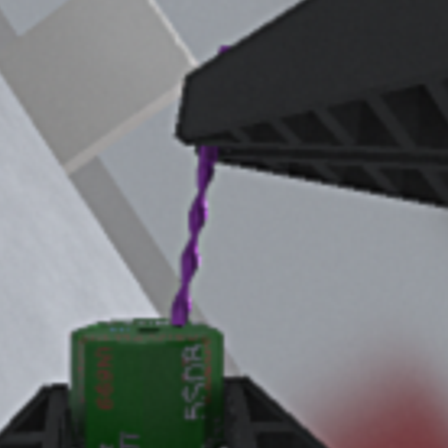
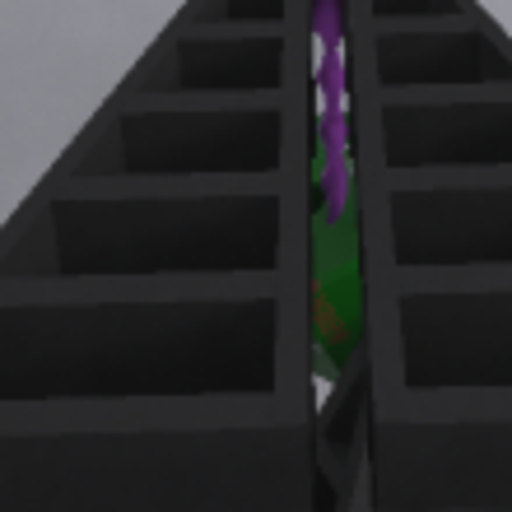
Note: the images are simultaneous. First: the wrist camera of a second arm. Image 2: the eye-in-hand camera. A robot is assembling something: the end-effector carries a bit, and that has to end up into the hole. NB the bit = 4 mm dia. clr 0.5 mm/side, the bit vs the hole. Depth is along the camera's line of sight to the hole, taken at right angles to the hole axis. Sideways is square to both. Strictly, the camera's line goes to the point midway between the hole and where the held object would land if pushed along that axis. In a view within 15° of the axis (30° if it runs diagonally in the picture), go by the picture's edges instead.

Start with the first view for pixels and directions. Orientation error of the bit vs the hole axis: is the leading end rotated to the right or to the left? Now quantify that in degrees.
11° left
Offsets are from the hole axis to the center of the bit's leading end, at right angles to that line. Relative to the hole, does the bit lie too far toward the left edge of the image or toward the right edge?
It lies too far toward the right edge.
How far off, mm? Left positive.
-5.8 mm
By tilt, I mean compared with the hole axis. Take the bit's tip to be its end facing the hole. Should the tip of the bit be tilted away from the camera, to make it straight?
Yes
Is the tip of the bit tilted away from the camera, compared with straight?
No
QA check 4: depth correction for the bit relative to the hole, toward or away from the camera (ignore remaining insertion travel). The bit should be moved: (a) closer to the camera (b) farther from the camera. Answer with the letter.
a
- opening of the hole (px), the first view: (148, 330)
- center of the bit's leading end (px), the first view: (177, 326)
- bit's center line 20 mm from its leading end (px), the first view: (195, 231)
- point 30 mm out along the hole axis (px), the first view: (146, 179)
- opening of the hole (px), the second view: (309, 198)
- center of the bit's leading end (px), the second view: (334, 213)
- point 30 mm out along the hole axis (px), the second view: (225, 62)
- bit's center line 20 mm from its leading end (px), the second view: (331, 112)
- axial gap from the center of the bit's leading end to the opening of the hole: 0.6 mm
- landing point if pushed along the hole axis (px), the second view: (336, 216)
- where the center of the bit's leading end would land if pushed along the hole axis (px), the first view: (178, 328)
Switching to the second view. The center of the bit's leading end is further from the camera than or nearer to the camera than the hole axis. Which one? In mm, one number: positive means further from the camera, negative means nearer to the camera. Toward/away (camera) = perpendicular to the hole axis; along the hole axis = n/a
-5.6
